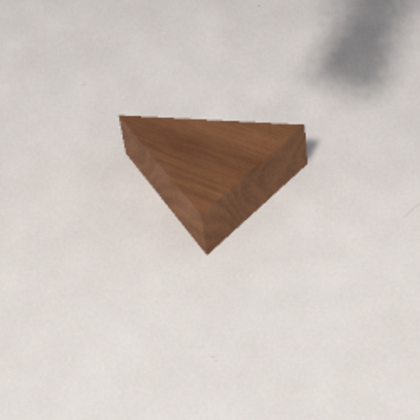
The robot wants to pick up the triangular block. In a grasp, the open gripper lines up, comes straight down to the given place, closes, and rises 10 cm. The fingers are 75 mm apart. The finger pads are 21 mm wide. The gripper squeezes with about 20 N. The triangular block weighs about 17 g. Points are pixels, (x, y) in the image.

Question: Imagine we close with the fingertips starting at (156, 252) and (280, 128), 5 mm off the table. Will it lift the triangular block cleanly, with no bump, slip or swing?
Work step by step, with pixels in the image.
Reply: Way in: clear.
The fingers overlap it by 12 mm from their tips.
Width at the pads: 52 mm
Once gripped, the pads press on it about 25° from head-on.
Weight: about 17 g
Center of mass: (210, 169), 6 mm horizontally from the middle of where it's gripped
The pads can hold that.
Answer: Yes.
